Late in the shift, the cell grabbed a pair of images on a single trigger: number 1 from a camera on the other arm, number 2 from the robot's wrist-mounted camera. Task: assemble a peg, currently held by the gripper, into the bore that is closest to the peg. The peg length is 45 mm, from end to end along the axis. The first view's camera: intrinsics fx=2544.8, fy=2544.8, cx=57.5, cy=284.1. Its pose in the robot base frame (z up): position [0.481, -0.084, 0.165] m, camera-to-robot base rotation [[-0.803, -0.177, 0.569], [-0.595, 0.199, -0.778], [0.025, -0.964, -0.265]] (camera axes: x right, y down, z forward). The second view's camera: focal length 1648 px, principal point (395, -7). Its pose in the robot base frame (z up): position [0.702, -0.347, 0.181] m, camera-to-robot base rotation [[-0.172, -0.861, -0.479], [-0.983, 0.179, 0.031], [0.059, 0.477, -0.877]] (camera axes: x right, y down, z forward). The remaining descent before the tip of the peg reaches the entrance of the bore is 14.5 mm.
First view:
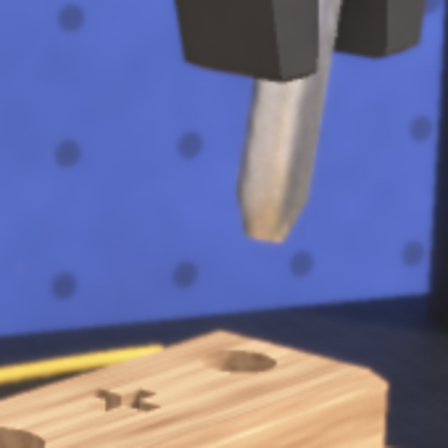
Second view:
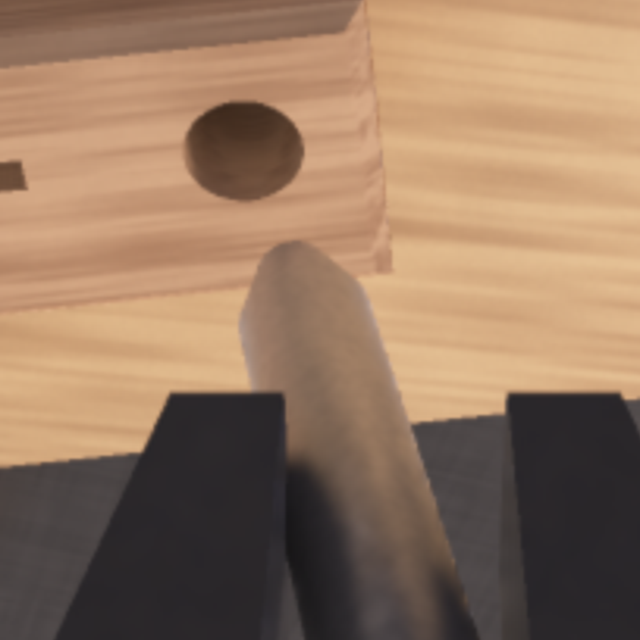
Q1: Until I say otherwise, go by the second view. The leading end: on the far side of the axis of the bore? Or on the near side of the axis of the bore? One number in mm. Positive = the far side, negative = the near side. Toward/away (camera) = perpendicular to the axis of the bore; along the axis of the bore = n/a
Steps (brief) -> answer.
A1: The second view: leading end at (291, 269), bore at (243, 151)
The first view: leading end at (264, 238), bore at (238, 361)
Let g be the gap along the axis, d the offset away from the second view's camera, and s the offset to the right in the second view
s ≈ 3.6 mm
In the second view it looks 7.9 mm out along the axis: 0.56 g + 0.83 d - 0.02 s = 7.9
In the first view it looks 14.7 mm out along the axis: 0.96 g - 0.2 d + 0.21 s = 14.7
Solving: g = 14.5 mm, d = -0.2 mm
Final answer: -0.2
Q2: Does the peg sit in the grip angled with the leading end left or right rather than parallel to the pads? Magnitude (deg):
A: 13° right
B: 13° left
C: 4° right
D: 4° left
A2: B
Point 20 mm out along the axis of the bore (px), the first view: (245, 197)
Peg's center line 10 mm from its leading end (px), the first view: (277, 154)
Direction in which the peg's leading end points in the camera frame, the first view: [-0.15, 0.98, 0.16]
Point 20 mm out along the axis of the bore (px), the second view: (236, 324)
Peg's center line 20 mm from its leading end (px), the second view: (349, 483)
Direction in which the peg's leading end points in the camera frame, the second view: [-0.22, -0.48, 0.85]
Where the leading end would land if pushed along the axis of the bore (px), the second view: (291, 150)
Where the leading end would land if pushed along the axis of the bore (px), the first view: (258, 355)
